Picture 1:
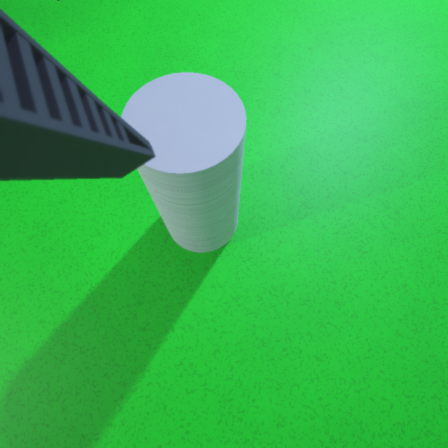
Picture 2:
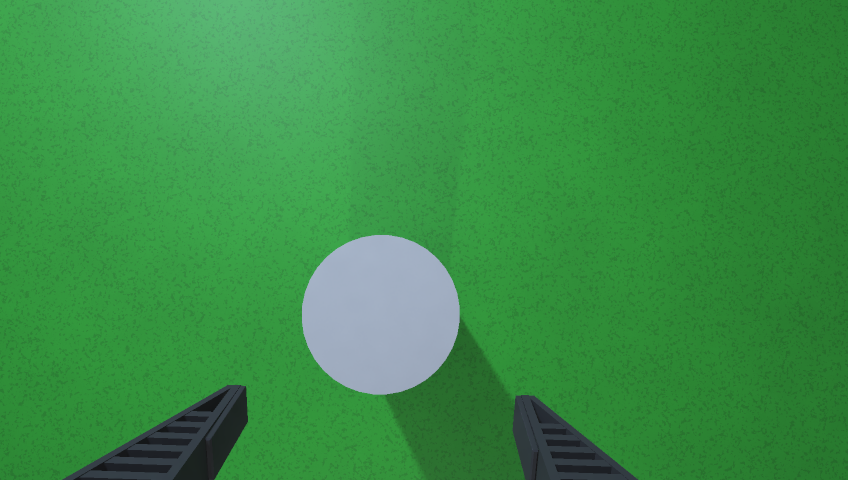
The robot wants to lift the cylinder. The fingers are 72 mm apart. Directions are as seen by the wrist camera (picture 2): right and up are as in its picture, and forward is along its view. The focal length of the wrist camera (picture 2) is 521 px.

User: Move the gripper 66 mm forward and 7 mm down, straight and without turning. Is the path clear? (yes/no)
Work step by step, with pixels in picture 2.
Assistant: Path of the gripper's tip: [380, 408] to [393, 371]
Height above the table: 154 mm to 87 mm
Nothing is in the way.
Answer: yes
